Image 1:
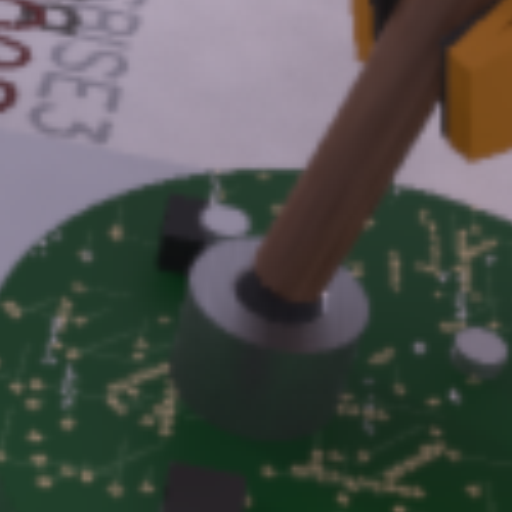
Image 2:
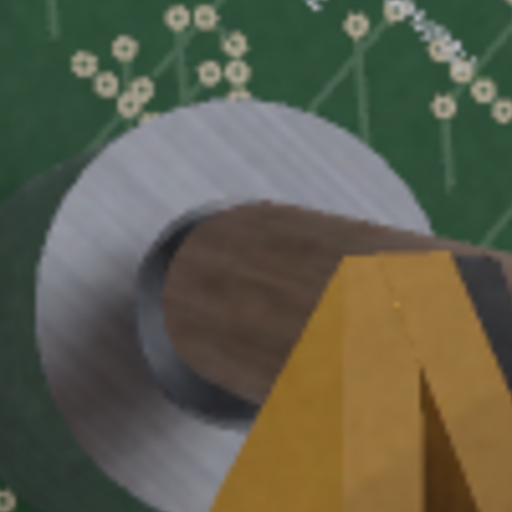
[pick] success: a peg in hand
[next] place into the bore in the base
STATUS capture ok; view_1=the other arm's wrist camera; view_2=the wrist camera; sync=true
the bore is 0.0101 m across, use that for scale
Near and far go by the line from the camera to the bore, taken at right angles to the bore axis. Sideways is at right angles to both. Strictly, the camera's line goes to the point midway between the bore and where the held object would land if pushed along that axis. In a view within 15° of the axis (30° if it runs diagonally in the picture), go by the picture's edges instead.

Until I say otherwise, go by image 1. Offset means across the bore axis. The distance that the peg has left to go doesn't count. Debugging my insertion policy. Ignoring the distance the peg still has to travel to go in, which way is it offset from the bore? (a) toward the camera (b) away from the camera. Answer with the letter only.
a
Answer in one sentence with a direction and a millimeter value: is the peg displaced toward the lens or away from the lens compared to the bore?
It is displaced 0.9 mm toward the lens.
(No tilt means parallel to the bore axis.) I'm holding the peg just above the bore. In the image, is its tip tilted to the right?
No
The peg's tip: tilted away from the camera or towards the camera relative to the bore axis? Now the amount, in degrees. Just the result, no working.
Towards, 7°
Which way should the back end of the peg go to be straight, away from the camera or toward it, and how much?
Toward the camera, 7 degrees.
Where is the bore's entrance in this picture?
(280, 292)
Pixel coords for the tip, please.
(284, 280)
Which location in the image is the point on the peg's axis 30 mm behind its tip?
(418, 54)
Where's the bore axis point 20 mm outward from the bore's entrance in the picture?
(321, 141)
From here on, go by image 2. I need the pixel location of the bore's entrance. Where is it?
(245, 314)
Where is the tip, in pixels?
(253, 295)
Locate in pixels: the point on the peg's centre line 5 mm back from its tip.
(292, 308)
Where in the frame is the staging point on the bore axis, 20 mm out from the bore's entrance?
(479, 250)
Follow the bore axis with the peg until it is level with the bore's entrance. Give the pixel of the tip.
(230, 302)
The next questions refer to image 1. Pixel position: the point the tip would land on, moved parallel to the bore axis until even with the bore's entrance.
(280, 297)
